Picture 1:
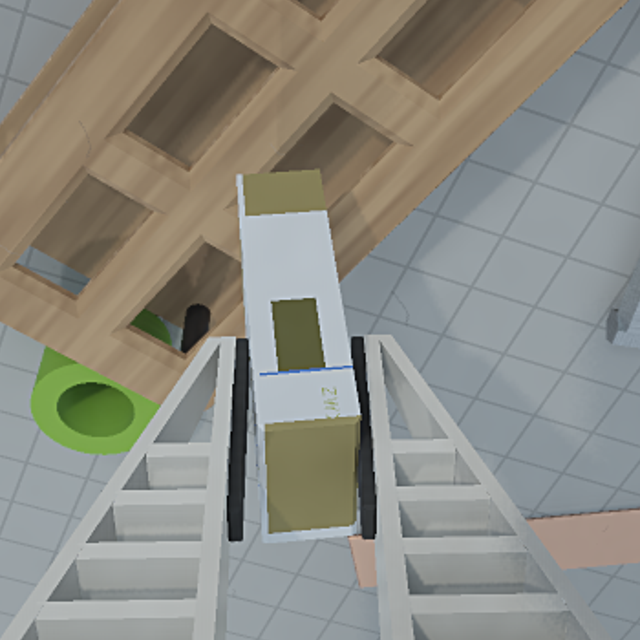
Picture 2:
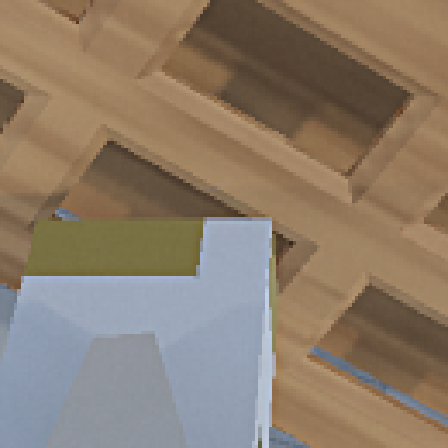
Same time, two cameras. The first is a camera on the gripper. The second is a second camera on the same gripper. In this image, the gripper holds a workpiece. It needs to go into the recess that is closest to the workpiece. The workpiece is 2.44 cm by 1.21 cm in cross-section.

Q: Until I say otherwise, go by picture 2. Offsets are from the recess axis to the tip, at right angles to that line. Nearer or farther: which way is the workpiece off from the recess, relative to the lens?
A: Nearer

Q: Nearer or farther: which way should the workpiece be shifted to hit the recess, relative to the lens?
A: Farther

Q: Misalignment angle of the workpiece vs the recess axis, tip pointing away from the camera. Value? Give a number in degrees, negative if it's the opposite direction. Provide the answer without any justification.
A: -7

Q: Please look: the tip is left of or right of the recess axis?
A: Left

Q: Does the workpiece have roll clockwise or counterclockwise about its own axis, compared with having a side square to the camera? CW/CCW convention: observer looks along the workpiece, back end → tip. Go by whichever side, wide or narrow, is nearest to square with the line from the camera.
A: Counterclockwise

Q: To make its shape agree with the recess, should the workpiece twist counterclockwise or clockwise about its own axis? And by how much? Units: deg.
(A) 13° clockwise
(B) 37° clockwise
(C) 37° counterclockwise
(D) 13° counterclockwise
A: B

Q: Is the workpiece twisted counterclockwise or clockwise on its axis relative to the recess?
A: Counterclockwise
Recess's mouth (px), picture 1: (317, 179)
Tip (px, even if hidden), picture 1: (279, 229)
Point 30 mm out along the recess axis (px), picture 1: (314, 308)
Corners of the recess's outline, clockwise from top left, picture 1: (333, 107), (397, 148), (302, 245), (239, 208)
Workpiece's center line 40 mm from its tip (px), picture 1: (305, 452)
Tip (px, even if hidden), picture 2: (159, 258)
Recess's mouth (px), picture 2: (172, 238)
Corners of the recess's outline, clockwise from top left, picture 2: (108, 145), (295, 249), (233, 325), (48, 226)
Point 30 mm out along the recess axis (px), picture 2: (166, 412)
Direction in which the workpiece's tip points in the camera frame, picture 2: [0.11, -0.57, 0.81]
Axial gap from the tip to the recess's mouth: 11.9 mm
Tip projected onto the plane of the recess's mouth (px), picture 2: (162, 196)
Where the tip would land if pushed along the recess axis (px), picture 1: (282, 182)

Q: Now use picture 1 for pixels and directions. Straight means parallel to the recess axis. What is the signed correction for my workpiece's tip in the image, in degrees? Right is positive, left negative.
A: 7°

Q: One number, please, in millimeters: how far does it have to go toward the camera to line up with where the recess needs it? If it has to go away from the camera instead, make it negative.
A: +0.9 mm

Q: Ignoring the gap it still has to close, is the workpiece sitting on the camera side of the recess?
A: No

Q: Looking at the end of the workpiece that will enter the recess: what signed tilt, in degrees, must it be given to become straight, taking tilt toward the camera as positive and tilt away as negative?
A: -5°

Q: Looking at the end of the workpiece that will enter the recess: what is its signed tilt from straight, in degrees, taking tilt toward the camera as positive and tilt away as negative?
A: 5°
